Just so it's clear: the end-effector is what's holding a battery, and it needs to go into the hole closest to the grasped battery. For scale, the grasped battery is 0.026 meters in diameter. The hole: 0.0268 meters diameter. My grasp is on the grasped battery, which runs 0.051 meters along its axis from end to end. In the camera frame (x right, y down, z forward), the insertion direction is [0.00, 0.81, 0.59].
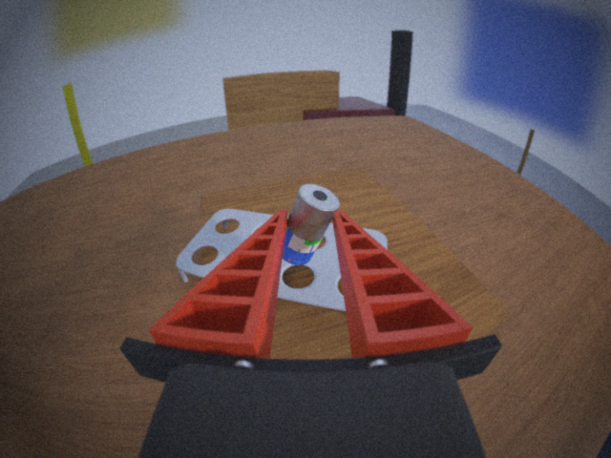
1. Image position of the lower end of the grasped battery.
(294, 251)

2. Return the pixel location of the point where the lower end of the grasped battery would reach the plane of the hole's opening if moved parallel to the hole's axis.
(296, 279)

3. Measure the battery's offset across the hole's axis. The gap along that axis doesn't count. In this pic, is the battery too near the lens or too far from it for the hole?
Too near

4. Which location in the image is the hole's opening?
(298, 275)

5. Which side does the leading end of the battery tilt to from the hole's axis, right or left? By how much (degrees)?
left, 20°

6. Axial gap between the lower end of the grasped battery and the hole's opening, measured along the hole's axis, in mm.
30.9 mm

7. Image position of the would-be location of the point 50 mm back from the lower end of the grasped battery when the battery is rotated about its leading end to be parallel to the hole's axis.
(290, 190)

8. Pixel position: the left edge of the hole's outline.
(281, 276)

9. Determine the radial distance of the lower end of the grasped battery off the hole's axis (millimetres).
4.6 mm
